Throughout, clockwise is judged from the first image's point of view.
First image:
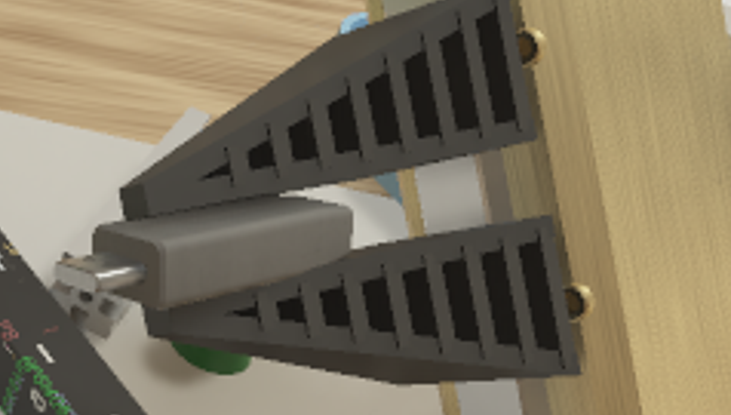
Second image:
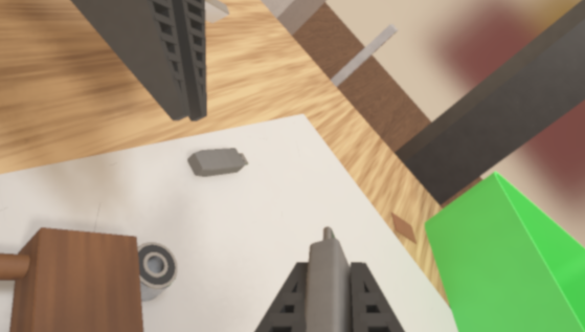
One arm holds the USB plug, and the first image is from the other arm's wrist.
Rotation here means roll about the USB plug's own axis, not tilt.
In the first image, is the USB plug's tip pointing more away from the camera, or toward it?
Toward

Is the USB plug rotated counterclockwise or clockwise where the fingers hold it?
Clockwise
